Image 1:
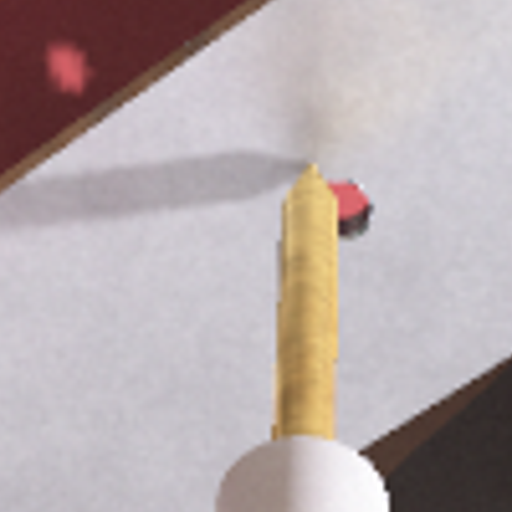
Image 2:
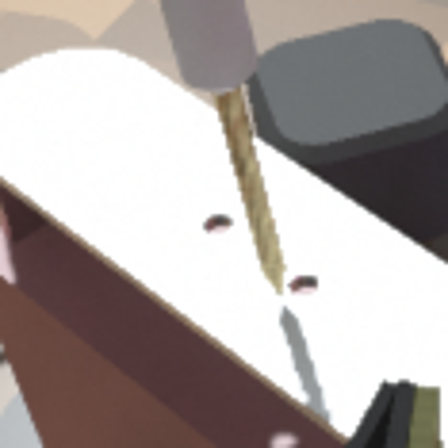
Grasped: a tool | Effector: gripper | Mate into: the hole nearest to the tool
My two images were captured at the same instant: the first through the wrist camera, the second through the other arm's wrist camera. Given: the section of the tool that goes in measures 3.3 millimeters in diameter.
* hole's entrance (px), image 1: (338, 211)
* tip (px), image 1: (311, 167)
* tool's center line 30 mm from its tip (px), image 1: (303, 448)
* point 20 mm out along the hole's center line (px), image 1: (322, 404)
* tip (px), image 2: (281, 296)
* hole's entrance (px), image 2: (304, 285)
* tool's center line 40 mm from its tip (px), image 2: (210, 32)
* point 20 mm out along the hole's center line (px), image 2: (280, 165)
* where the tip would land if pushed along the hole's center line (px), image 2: (281, 297)
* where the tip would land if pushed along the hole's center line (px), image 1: (311, 166)
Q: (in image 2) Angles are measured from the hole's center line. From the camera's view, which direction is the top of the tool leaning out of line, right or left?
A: Left
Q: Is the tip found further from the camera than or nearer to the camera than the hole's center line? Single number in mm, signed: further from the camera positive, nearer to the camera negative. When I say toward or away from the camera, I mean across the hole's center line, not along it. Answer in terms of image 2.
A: -1
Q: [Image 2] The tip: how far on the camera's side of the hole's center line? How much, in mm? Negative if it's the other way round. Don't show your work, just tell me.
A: 1
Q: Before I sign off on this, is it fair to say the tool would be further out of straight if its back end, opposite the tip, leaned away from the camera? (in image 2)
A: Yes
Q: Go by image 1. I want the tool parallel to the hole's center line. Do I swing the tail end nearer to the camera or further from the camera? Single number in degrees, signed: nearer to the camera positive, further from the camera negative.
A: -2.5
